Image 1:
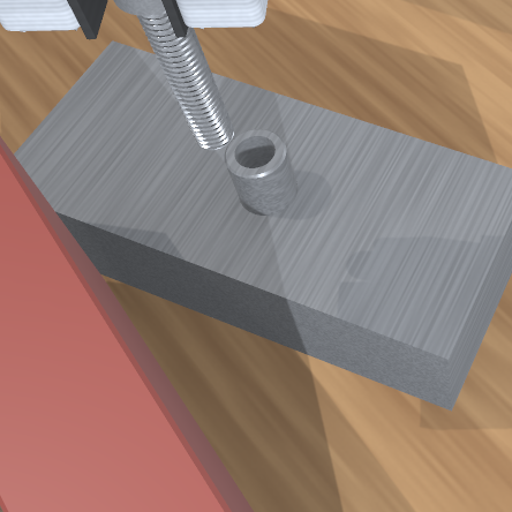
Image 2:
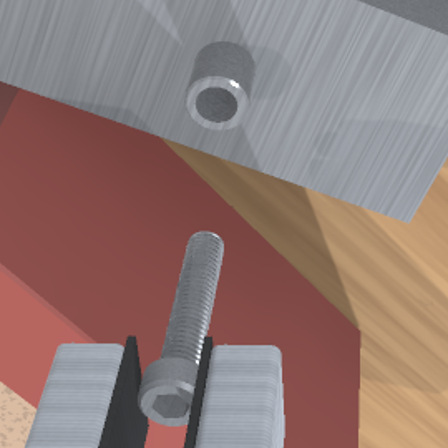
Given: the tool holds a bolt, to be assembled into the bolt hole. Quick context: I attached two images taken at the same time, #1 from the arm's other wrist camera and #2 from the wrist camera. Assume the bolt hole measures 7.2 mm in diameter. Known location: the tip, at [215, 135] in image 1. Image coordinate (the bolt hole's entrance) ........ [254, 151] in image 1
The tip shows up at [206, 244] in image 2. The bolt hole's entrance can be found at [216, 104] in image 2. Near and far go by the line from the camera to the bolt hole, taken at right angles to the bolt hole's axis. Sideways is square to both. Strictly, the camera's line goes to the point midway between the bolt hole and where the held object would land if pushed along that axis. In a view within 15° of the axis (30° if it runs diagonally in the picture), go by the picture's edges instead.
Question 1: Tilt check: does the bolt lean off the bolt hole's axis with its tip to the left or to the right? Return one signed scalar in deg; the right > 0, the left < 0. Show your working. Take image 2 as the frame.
Tip at [206, 244]
30 mm back along its center line: [175, 385]
If it were straight, that would be at [178, 383]
The difference has a component of 2.6 px to the left
At about 7.24 px/mm, that's 2.6 / 7.24 = 0.4 mm
Its back end leans asin(0.4 / 30) = 1° that way, so its tip points to the right
So: +1
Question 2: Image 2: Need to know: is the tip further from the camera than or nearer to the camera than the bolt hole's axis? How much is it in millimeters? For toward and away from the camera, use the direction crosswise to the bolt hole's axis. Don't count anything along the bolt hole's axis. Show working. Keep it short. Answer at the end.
Image 2: tip at [206, 244], bolt hole at [216, 104]
Image 1: tip at [215, 135], bolt hole at [254, 151]
Let g be the gap along the axis, d the offset away from image 2's camera, and s the offset to the right in image 2
s ≈ 3.2 mm
In image 2 it looks 22.3 mm out along the axis: 0.55 g + 0.83 d - 0.01 s = 22.3
In image 1 it looks 4.1 mm out along the axis: 0.64 g - 0.63 d - 0.44 s = 4.1
Solving: g = 21.2 mm, d = 12.8 mm
So: 12.8 mm further
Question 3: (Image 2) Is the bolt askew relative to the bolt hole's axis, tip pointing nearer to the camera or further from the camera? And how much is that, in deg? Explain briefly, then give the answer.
Tip at [206, 244]
30 mm back along its center line: [175, 385]
If it were straight, that would be at [178, 383]
The difference has a component of 2.5 px further from the camera
At about 5.06 px/mm, that's 2.5 / 5.06 = 0.5 mm
Its back end leans asin(0.5 / 30) = 1° that way, so its tip points nearer to the camera
So: 1° nearer
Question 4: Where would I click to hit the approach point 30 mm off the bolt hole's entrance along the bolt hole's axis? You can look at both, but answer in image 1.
[212, 29]
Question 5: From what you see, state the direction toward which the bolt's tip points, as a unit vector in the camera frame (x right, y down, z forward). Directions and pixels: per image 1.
[0.02, 0.54, 0.84]
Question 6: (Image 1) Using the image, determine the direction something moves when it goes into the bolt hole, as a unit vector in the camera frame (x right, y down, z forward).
[0.01, 0.55, 0.83]
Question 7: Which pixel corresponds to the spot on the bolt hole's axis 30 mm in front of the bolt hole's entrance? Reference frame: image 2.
[191, 214]
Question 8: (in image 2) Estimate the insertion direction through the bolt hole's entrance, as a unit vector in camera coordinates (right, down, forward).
[0.01, -0.53, 0.85]
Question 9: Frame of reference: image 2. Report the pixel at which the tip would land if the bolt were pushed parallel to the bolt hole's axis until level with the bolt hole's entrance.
[222, 167]
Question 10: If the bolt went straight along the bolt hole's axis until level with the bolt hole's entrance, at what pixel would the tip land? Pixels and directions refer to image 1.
[246, 213]
